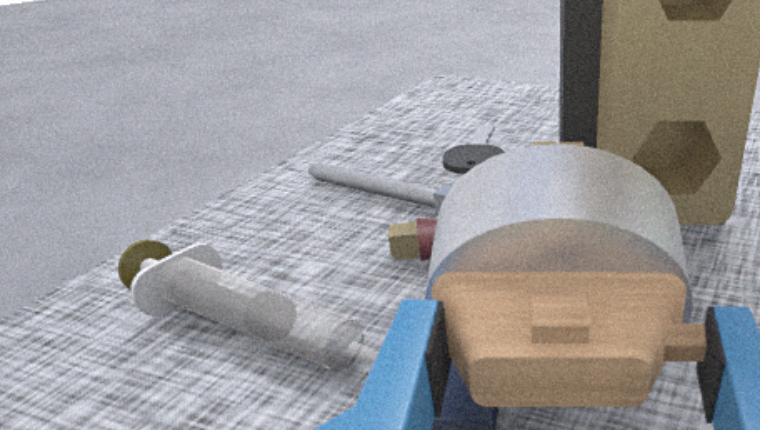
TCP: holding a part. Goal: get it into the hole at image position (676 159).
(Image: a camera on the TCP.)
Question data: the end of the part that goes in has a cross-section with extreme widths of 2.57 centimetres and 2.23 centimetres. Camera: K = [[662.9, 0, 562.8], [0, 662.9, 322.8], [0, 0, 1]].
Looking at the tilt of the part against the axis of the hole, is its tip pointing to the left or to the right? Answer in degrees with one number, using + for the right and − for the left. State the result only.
1

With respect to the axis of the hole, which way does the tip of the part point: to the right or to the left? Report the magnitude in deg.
1° right

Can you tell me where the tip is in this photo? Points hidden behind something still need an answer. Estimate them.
[557, 178]

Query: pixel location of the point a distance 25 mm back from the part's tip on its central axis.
[557, 221]

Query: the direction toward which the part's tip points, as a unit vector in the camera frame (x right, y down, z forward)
[-0.01, -0.59, 0.80]

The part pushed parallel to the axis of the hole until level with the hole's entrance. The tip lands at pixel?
[556, 165]

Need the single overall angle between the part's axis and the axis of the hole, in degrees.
1
